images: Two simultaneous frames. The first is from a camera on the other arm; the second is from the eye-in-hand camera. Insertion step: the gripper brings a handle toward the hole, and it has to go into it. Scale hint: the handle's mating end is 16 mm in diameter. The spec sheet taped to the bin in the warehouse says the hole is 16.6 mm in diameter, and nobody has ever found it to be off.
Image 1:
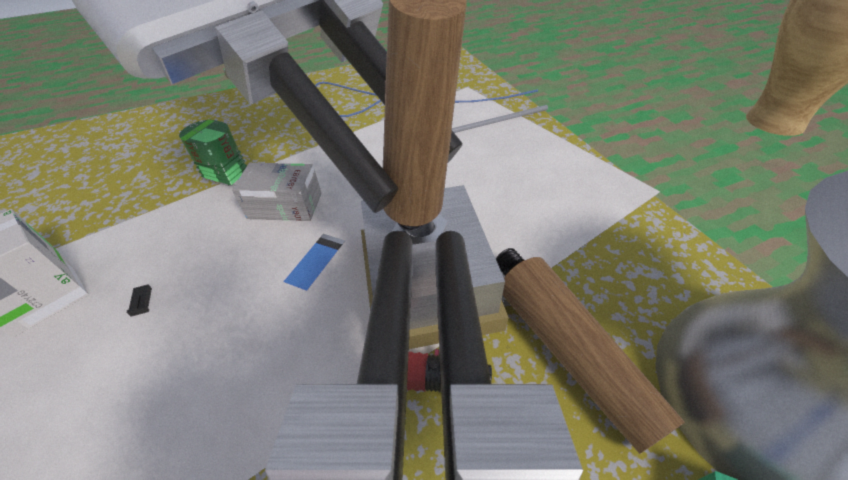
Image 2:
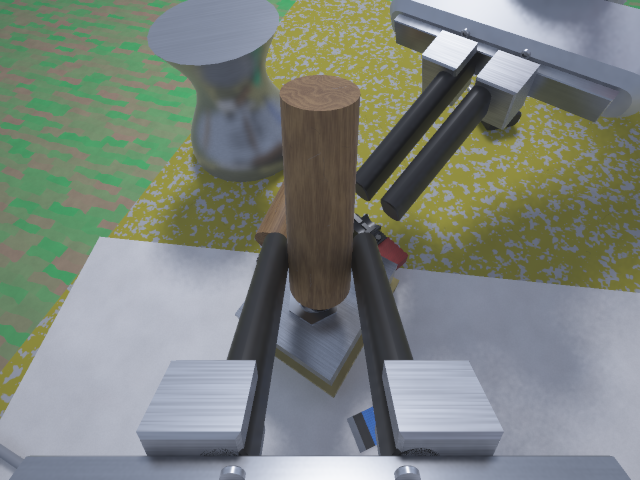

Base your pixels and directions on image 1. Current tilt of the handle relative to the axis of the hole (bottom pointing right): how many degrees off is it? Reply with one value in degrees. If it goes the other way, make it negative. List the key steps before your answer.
Bottom at [410, 220]
50 mm back along its center line: [415, 157]
If it were straight, that would be at [404, 144]
The difference has a component of 10.3 px right
At about 2.15 px/mm, that's 10.3 / 2.15 = 4.8 mm
Its top leans asin(4.8 / 50) = 6° that way, so its bottom points left
Final answer: -6

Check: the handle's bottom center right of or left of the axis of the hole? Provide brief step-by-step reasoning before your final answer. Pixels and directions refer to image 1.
Bottom at [410, 220], hole at [420, 225]
Gap along the axis ≈ 4.4 mm
Pushed straight in, it lands at [411, 225]
Its miss has a component of 9.3 px left
Scale that way ≈ 1.74 px/mm
Offset = 9.3 / 1.74 = 5.3 mm
Final answer: Left

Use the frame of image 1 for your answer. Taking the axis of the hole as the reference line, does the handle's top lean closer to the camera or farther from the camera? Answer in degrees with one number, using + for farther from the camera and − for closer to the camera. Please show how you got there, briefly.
If it were straight, the handle would be seen about 46° from end-on
It's seen about 35° from end-on
Its top leans 46 - 35 = 11° closer to the camera, so its bottom points farther from the camera
Final answer: -11
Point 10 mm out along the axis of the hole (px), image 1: [419, 212]
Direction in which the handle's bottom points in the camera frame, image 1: [-0.07, 0.53, 0.84]
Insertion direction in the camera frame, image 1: [0.03, 0.68, 0.73]
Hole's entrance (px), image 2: [313, 297]
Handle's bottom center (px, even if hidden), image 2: [319, 300]
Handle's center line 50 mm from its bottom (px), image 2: [319, 243]
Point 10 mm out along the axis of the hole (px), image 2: [312, 291]
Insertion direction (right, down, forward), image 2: [0.05, 0.49, 0.87]
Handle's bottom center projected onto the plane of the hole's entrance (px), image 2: [320, 303]
